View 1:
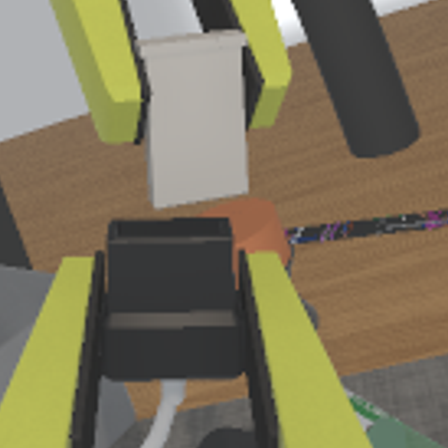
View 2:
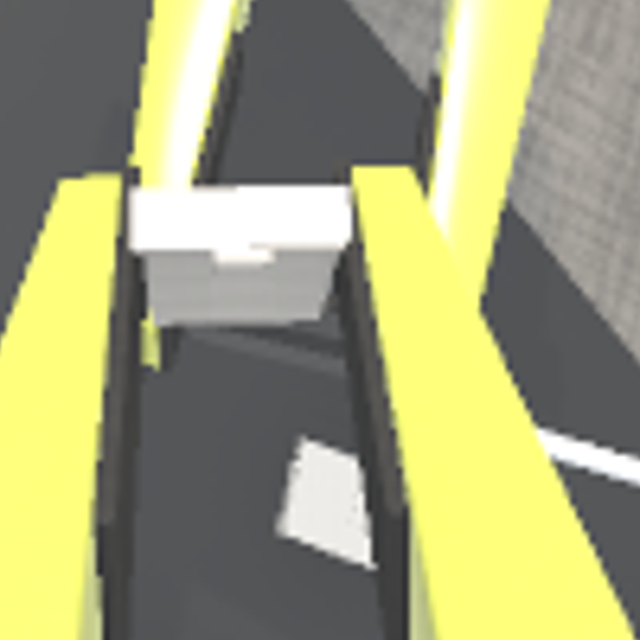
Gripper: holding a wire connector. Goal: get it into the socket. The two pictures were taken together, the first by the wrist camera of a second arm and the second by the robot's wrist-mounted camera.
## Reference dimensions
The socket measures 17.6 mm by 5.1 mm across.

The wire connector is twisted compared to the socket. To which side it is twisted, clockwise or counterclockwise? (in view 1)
Counterclockwise

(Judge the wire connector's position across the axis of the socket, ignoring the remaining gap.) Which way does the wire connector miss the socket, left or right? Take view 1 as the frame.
right

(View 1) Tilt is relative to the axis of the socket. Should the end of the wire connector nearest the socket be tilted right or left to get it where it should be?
left

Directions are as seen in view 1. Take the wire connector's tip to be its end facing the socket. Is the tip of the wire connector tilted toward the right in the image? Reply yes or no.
yes

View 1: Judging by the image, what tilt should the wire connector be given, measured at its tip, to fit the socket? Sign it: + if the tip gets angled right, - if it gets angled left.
-2°

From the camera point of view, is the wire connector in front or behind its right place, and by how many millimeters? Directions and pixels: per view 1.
Behind, 6.0 mm

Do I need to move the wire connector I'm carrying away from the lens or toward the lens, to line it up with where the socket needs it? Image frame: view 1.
I need to move it toward the lens.

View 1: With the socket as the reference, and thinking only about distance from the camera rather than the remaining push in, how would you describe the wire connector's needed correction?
Closer to the camera
